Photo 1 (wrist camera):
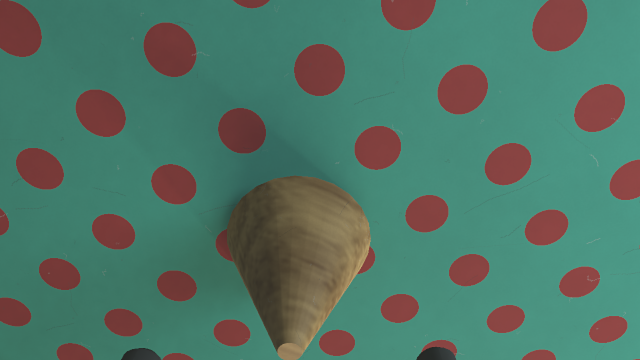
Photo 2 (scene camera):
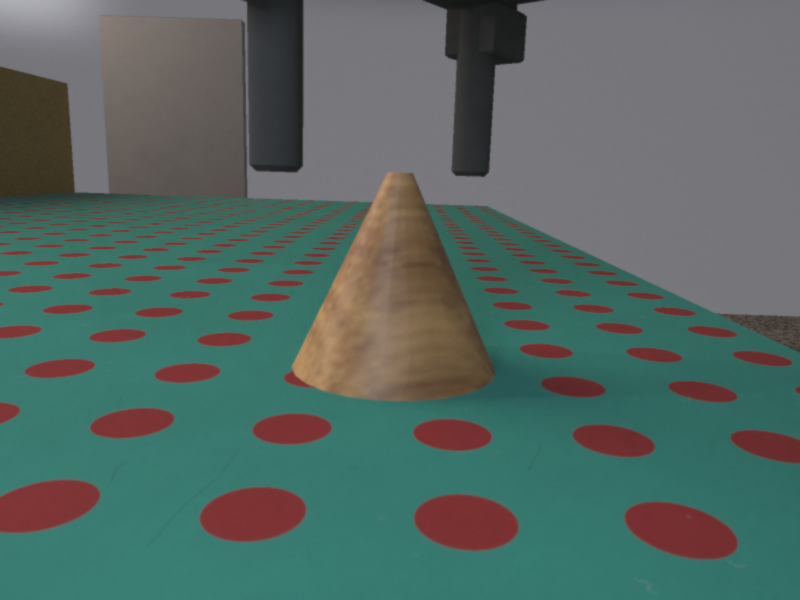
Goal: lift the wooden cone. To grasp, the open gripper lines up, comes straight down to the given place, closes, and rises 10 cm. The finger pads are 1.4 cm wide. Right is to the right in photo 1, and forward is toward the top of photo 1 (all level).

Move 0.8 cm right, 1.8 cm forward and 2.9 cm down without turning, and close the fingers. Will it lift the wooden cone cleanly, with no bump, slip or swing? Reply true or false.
false

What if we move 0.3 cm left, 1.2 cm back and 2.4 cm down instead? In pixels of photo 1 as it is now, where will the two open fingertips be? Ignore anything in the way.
(183, 331) and (389, 331)

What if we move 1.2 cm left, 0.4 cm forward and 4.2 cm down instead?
(169, 268) and (364, 268)

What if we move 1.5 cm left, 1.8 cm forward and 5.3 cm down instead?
(165, 225) and (356, 225)
